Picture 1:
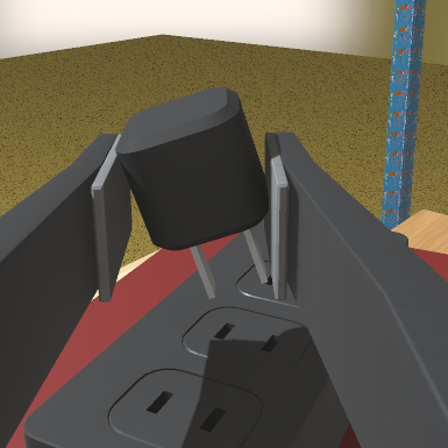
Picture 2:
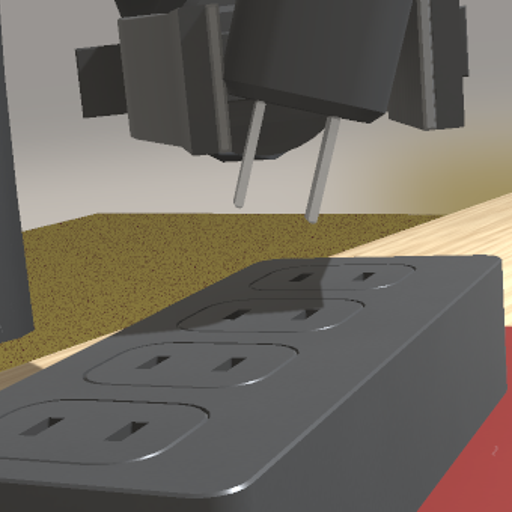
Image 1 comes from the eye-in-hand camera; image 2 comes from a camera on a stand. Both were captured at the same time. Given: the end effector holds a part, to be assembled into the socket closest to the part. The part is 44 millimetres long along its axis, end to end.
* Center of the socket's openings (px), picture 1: [247, 337]
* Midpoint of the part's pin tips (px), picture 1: [238, 284]
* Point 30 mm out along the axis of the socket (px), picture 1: [247, 225]
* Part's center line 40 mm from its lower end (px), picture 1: [182, 130]
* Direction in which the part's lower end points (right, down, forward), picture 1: [0.31, 0.90, 0.32]
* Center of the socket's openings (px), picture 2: [270, 314]
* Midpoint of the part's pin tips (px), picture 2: [273, 214]
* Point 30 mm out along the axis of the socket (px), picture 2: [254, 138]
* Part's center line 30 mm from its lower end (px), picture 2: [313, 36]
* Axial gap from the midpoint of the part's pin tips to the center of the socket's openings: 17 mm
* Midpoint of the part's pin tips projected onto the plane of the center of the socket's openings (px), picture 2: [281, 308]
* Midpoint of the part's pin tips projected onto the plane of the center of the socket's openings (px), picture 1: [238, 346]
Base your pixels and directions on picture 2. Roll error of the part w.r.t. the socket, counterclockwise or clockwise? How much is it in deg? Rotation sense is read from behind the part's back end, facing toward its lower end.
Counterclockwise, 27 degrees
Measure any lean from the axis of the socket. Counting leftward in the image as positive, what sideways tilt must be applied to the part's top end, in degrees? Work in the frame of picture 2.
18°
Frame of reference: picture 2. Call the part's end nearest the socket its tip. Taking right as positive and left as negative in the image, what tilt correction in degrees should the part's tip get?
18°
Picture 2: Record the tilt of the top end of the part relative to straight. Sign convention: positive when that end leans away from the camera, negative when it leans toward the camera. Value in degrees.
3°
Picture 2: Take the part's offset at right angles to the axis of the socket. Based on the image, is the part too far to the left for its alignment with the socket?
No
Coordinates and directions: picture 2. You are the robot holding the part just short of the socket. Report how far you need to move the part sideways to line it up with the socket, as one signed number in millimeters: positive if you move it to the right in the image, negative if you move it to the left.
-2 mm
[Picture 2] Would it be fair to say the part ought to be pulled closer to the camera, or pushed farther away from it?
pulled
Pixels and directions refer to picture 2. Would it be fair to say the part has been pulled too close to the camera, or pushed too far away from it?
pushed
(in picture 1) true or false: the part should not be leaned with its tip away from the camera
true
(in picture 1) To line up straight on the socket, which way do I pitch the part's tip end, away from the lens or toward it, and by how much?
Toward the lens, 3°
